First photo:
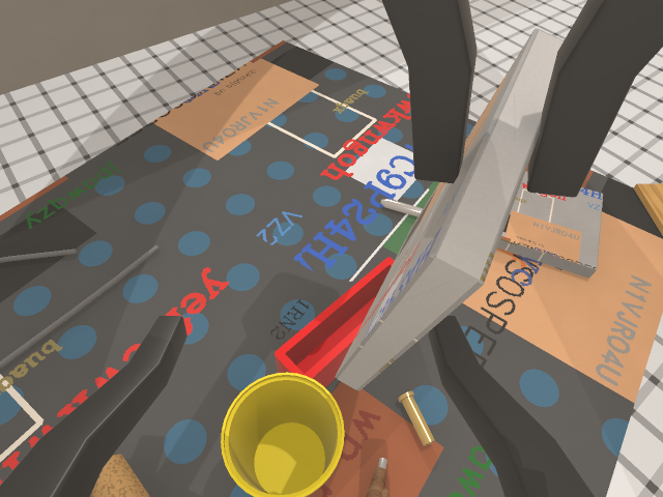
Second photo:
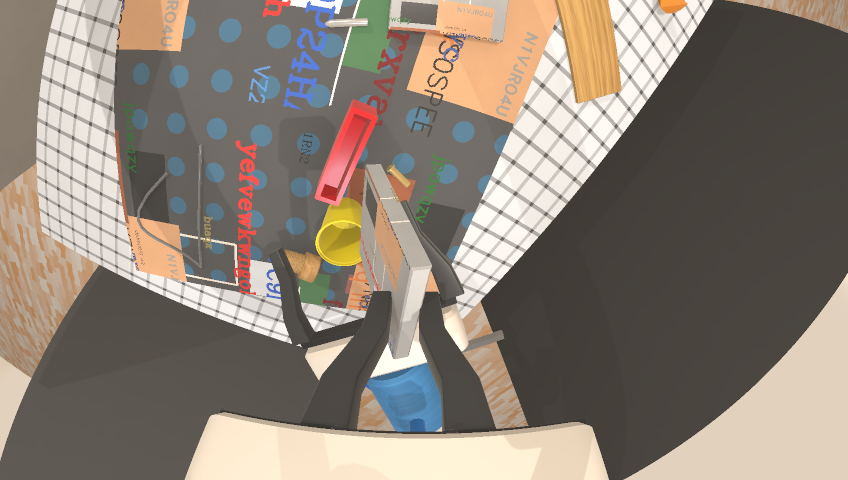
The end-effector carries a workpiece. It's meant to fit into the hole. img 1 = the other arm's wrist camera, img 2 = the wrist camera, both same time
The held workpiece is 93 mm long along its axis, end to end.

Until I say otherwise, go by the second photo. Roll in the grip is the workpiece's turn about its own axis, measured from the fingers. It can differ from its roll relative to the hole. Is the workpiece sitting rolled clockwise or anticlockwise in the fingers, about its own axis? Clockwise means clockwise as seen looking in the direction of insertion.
clockwise
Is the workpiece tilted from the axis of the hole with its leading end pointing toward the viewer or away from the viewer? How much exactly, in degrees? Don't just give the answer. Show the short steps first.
Leading end at (368, 211)
50 mm back along its center line: (386, 260)
If it were straight, that would be at (371, 256)
The difference has a component of 5.4 px away from the viewer
At about 1.4 px/mm, that's 5.4 / 1.4 = 3.9 mm
Its tail end leans asin(3.9 / 50) = 4° that way, so its leading end points toward the viewer
=> toward, 4°
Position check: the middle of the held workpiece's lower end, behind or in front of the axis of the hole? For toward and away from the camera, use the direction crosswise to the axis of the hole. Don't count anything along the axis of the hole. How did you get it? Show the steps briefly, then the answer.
The second photo: leading end at (368, 211), hole at (344, 159)
The first photo: leading end at (388, 300), hole at (350, 314)
Let g be the gap along the axis, d the offset away from the second photo's camera, and s the offset to the right in the second photo
s ≈ 19.3 mm
In the second photo it looks 32.6 mm out along the axis: 0.37 g + 0.92 d - 0.09 s = 32.6
In the first photo it looks 7.1 mm out along the axis: 0.48 g - 0.84 d - 0.27 s = 7.1
Solving: g = 53.4 mm, d = 15.9 mm
=> behind
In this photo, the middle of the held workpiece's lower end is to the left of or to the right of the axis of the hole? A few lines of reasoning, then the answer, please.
Leading end at (368, 211), hole at (344, 159)
Gap along the axis ≈ 53.5 mm
Pushed straight in, it lands at (367, 178)
Its miss has a component of 23.9 px to the right
Scale that way ≈ 1.24 px/mm
Offset = 23.9 / 1.24 = 19.3 mm
=> right
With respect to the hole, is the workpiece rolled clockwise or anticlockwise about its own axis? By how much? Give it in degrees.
anticlockwise, 19°
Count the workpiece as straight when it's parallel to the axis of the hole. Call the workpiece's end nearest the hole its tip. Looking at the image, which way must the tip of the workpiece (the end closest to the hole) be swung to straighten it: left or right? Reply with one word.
right
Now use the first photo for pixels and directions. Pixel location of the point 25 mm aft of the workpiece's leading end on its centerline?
(408, 273)
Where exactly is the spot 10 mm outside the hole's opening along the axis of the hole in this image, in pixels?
(351, 304)
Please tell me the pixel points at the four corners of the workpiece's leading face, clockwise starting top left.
(412, 228), (430, 237), (357, 389), (336, 377)
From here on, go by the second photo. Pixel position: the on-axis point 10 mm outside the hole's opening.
(343, 164)
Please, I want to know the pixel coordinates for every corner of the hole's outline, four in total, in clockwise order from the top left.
(354, 113), (371, 120), (335, 201), (320, 196)
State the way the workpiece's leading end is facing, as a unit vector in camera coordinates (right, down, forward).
[-0.33, -0.63, 0.70]
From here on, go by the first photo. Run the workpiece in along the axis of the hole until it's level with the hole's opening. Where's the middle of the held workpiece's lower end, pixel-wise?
(373, 356)
